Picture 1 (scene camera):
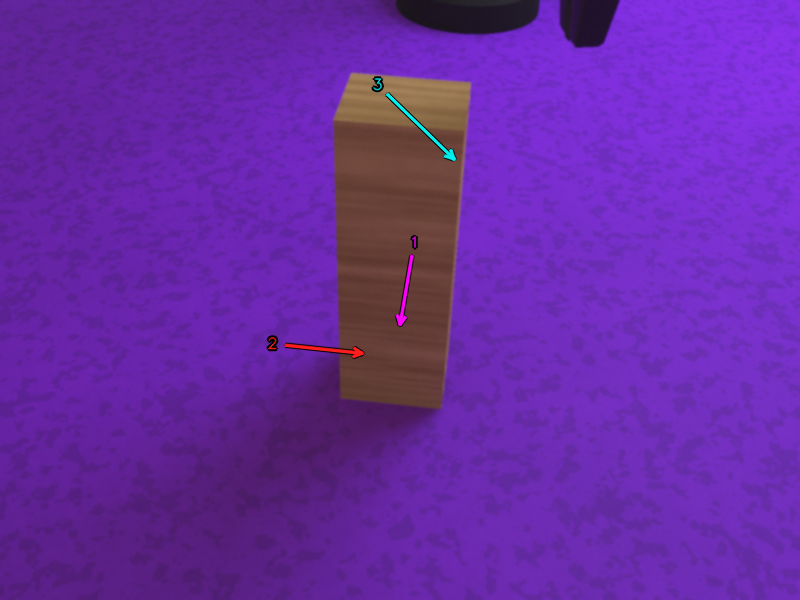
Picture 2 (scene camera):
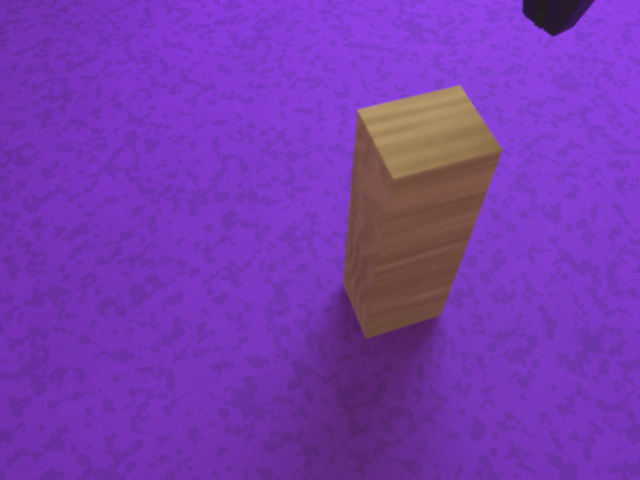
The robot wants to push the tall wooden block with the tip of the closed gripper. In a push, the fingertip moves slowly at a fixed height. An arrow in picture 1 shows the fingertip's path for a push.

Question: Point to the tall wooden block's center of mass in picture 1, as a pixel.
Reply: (399, 254)

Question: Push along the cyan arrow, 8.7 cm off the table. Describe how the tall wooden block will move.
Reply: It starts to tip over.
